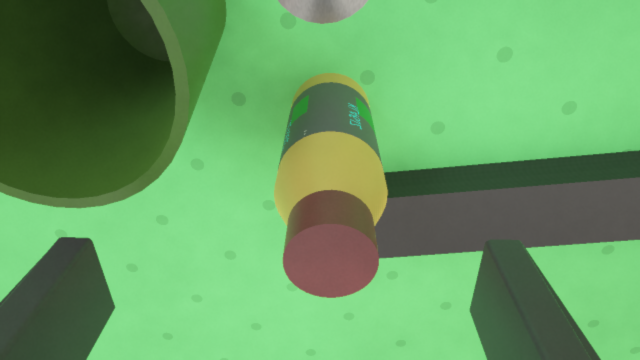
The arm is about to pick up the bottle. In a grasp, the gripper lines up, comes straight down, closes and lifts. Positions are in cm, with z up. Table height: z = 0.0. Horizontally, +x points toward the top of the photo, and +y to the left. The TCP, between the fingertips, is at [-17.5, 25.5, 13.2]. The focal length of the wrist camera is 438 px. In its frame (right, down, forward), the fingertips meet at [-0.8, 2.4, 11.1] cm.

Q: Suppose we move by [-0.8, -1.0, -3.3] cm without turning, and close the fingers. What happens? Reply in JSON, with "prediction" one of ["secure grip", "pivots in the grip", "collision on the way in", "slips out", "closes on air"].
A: {"prediction": "secure grip"}
